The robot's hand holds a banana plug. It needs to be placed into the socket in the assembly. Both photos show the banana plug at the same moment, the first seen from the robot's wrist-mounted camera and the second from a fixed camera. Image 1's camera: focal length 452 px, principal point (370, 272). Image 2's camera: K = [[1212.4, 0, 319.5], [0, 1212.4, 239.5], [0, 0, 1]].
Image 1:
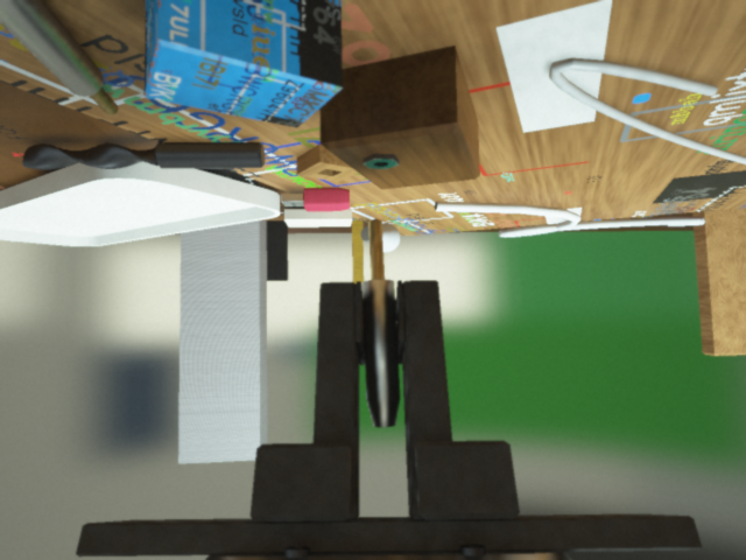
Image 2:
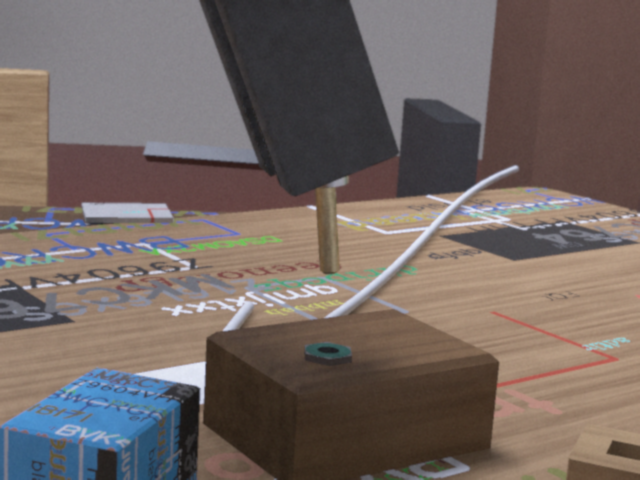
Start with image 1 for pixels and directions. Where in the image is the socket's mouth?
(381, 164)
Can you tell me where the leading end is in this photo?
(375, 220)
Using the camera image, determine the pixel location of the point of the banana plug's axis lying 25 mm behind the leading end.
(379, 307)
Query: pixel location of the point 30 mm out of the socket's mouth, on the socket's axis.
(383, 266)
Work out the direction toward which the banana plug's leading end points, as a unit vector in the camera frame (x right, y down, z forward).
[-0.04, -0.98, 0.19]
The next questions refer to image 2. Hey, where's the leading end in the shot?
(330, 272)
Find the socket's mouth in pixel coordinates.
(328, 350)
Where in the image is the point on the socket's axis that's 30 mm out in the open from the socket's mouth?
(337, 205)
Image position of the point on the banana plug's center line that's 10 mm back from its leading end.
(327, 223)
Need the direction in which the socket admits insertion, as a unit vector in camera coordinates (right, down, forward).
[-0.06, 0.97, 0.23]
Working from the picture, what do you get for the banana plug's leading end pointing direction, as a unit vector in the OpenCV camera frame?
[0.06, 0.97, 0.24]
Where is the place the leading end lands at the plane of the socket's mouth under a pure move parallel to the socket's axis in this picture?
(324, 353)
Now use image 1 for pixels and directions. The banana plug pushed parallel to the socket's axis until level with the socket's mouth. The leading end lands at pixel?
(374, 162)
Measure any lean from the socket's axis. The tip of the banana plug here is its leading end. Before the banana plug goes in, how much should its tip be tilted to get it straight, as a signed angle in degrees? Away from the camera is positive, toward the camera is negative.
-7°
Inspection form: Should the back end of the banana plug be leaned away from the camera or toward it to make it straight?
The back end should be leaned 7° away from the camera.
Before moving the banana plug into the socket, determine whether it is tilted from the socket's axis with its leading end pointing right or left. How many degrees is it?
1 degree left
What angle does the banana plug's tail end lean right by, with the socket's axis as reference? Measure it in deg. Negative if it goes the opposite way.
1
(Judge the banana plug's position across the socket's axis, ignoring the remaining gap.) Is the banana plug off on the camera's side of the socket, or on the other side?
the camera's side
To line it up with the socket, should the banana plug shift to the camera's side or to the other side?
the other side
